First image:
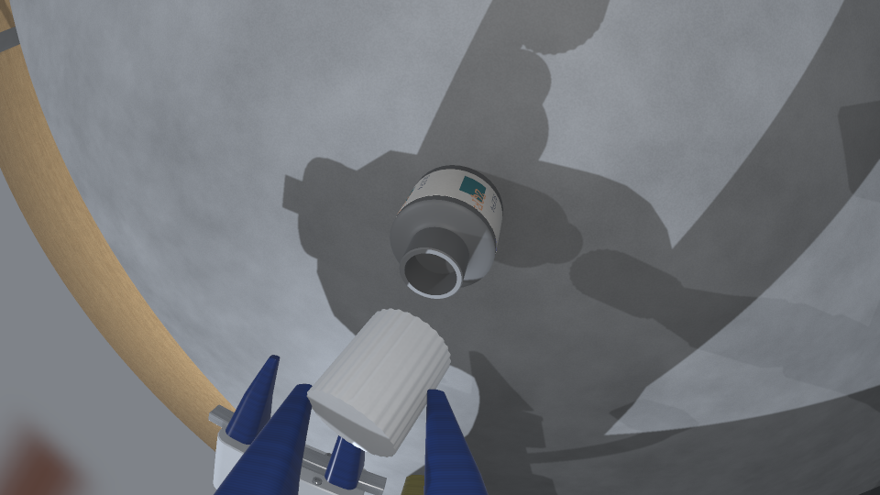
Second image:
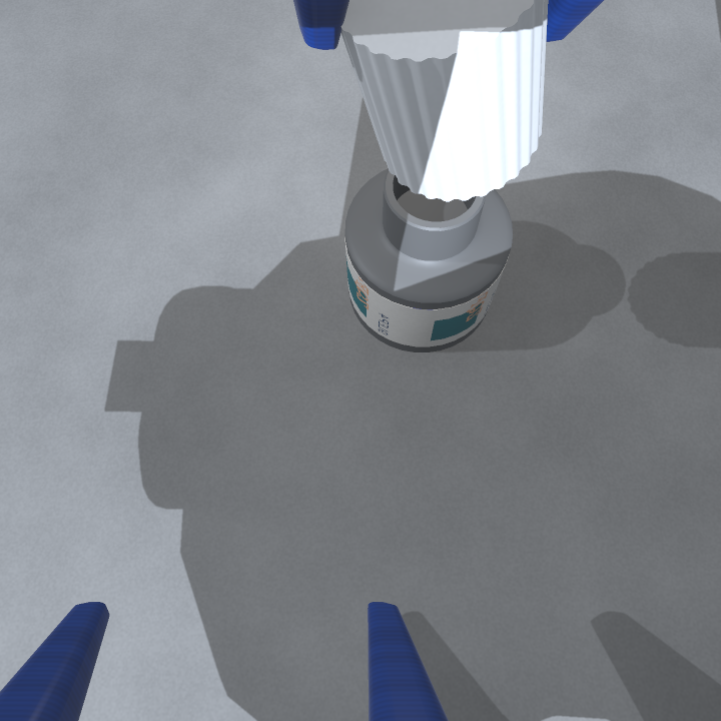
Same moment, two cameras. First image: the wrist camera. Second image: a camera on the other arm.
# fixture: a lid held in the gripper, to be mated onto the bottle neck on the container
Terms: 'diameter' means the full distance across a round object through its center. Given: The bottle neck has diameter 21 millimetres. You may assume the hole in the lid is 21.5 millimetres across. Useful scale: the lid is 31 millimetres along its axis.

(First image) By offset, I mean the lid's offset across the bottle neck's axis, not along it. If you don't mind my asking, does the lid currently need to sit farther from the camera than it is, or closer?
closer
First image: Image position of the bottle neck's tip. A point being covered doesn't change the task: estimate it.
[430, 275]
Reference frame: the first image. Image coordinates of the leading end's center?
[409, 343]
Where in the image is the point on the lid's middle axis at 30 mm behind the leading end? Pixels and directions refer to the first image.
[350, 423]
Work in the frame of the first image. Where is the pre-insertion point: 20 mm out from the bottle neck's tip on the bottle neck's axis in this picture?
[412, 319]
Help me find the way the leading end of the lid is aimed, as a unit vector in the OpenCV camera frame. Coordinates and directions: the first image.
[0.44, -0.53, 0.73]
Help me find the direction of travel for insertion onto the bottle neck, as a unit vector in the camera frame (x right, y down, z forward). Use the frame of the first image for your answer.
[0.23, -0.57, 0.79]
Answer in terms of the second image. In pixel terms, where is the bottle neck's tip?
[435, 185]
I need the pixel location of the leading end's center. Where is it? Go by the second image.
[459, 131]
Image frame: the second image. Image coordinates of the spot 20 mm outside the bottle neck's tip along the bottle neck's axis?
[445, 114]
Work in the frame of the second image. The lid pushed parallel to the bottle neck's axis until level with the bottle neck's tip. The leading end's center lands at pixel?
[444, 213]
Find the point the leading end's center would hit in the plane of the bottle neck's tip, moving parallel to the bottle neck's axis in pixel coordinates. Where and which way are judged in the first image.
[429, 290]
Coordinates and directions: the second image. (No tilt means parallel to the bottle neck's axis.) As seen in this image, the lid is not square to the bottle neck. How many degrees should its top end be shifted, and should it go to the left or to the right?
12 degrees, to the right
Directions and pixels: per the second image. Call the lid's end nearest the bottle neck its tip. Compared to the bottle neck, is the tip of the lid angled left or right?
Right.
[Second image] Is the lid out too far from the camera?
No
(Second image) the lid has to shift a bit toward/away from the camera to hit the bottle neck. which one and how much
away, 6 mm
